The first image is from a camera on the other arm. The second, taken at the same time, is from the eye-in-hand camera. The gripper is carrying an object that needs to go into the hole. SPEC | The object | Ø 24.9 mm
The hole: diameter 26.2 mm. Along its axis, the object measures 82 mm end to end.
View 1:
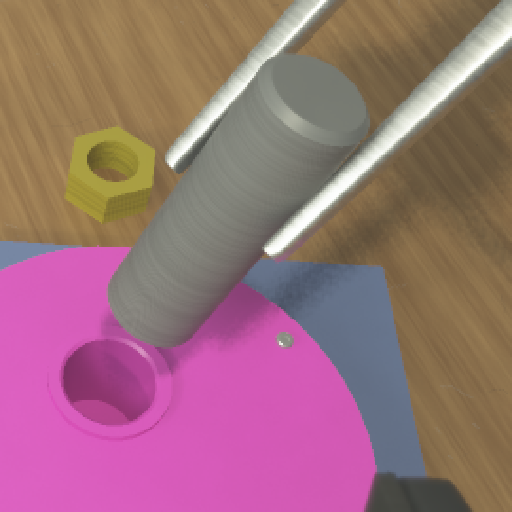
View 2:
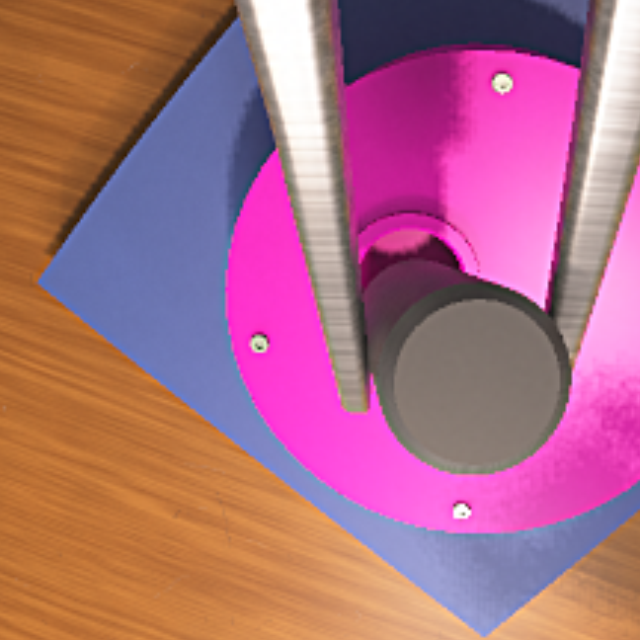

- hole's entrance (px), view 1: (110, 379)
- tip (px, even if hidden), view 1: (149, 308)
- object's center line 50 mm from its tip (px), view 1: (243, 189)
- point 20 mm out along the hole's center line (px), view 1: (120, 343)
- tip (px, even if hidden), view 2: (416, 318)
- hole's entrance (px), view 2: (410, 281)
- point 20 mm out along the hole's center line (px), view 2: (405, 305)
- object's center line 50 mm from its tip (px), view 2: (446, 349)
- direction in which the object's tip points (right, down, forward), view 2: [-0.09, -0.28, 0.95]
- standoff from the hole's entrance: 39 mm
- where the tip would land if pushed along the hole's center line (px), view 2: (423, 268)
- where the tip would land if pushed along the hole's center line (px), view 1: (126, 381)
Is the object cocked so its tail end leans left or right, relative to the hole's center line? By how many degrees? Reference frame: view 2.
right, 6°
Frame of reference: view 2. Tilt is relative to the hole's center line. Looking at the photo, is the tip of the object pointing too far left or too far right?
It's pointing too far left.
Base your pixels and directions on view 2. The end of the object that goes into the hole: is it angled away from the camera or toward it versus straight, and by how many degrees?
Away from the camera, 14°
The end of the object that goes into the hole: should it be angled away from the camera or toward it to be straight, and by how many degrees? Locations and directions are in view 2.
Toward the camera, 14°
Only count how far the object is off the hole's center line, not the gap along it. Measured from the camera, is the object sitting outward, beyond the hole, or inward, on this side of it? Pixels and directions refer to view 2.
Inward
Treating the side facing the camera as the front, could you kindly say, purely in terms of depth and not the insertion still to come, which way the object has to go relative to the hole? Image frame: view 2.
Toward the back
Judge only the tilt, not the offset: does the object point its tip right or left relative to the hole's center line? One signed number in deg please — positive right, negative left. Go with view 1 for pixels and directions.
-13
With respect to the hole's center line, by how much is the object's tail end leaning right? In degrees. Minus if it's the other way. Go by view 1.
13
